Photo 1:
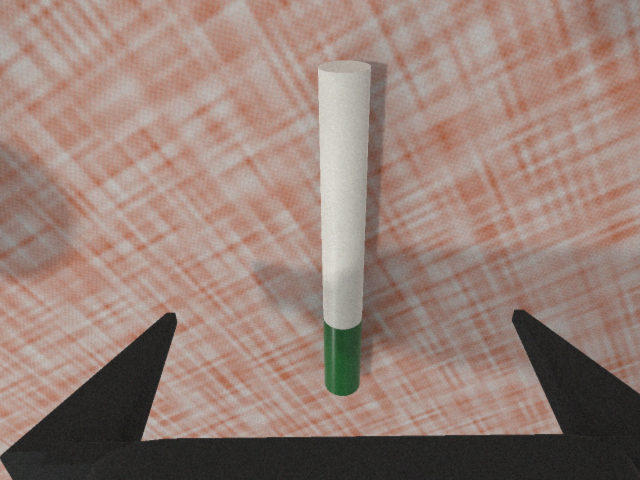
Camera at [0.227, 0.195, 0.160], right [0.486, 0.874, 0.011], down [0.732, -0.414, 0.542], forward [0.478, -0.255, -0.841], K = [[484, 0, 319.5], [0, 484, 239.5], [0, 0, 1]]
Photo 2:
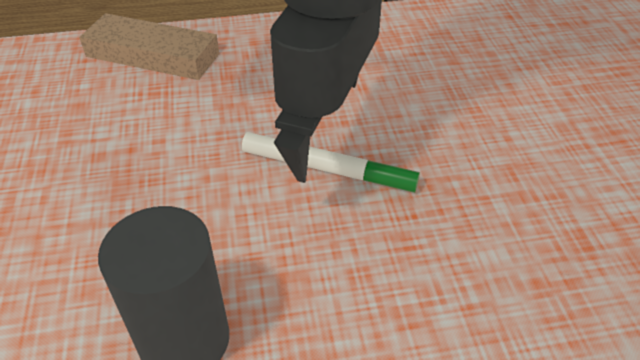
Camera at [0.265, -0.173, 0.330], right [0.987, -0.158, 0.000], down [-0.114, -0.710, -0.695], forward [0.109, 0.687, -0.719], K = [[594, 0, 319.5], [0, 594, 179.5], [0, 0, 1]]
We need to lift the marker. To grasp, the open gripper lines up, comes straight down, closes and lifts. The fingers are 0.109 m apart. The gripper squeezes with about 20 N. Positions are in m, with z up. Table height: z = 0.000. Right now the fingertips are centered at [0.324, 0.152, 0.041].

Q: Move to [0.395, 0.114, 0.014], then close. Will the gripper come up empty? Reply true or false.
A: true
